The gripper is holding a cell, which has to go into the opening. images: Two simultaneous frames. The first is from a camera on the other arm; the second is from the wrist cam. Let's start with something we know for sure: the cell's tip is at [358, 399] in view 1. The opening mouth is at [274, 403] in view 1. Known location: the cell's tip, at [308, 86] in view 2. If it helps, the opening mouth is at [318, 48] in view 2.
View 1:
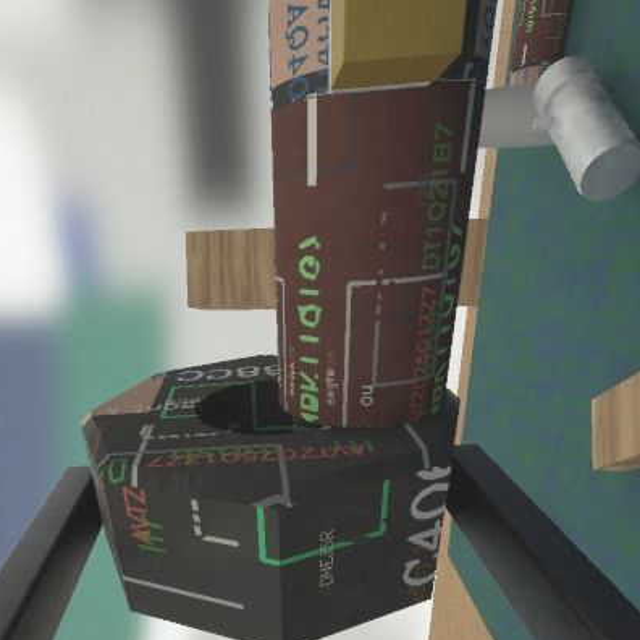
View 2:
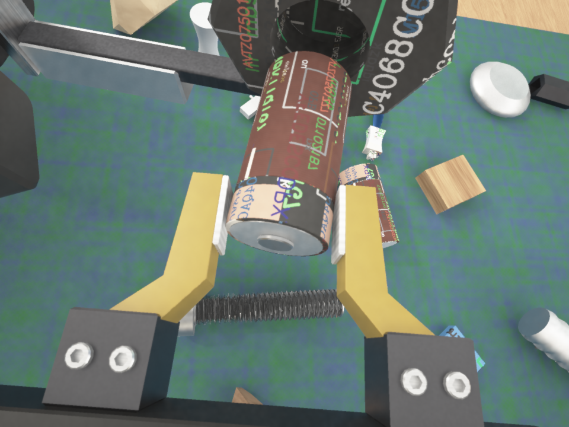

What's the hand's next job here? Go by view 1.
Shift the cell 13.8 mm left. Then slide it straight in.

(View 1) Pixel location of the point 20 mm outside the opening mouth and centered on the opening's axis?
[269, 275]

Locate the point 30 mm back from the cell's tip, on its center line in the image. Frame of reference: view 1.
[369, 187]

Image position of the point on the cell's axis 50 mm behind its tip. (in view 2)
[275, 240]

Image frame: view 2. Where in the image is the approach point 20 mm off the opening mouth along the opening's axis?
[306, 107]

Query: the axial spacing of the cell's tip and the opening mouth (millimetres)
0.3 mm

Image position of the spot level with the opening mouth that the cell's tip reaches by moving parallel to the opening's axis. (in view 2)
[308, 85]

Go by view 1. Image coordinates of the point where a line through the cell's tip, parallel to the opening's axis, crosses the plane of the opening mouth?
[358, 401]
